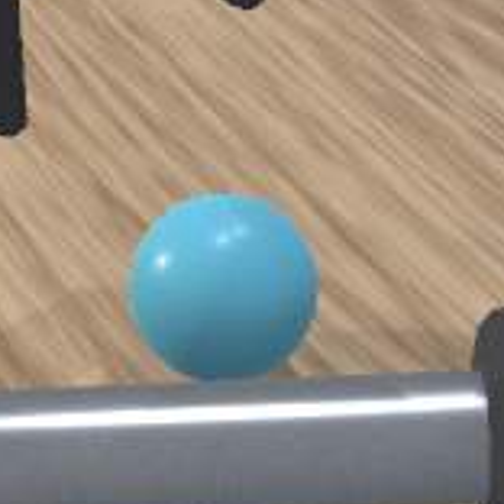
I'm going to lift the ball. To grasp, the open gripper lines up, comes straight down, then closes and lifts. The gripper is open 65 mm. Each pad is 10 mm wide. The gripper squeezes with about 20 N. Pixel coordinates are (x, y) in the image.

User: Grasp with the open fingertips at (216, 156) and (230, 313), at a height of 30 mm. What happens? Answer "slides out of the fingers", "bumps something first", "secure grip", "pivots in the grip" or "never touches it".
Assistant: slides out of the fingers
